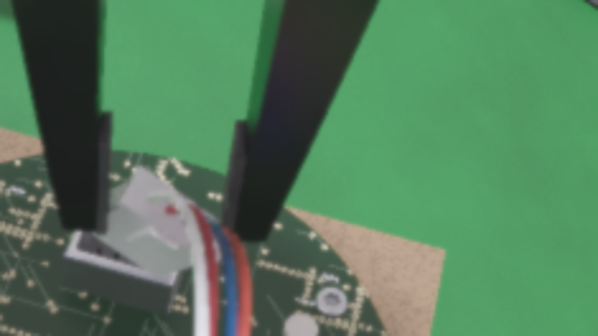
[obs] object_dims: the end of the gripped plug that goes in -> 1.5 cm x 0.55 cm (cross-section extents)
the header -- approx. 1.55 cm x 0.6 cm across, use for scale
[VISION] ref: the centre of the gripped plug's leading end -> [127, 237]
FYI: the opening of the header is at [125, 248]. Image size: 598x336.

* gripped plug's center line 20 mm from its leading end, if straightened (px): [133, 153]
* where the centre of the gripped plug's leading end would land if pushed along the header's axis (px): [126, 260]
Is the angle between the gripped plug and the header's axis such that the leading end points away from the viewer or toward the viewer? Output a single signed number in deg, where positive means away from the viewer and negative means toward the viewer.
27
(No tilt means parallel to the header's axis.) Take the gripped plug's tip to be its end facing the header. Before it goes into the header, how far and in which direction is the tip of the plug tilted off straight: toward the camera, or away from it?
27° away from the camera
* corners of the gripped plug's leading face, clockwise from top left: [96, 196], [174, 249], [158, 278], [79, 225]
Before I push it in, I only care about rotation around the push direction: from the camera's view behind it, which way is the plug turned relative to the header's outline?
Clockwise
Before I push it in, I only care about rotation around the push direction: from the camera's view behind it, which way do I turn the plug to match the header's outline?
Counterclockwise
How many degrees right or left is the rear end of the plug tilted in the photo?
19° right.
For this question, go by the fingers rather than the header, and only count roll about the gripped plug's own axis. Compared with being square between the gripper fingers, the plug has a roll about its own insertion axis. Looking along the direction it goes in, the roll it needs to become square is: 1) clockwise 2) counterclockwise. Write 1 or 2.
2
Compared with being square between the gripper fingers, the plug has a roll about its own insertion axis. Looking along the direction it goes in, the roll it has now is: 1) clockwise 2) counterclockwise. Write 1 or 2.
1
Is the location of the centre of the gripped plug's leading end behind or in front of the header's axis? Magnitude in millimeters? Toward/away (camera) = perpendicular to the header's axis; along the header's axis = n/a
in front, 2.3 mm
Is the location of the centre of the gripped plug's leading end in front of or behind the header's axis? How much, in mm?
in front, 2.3 mm
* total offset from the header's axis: 2.3 mm
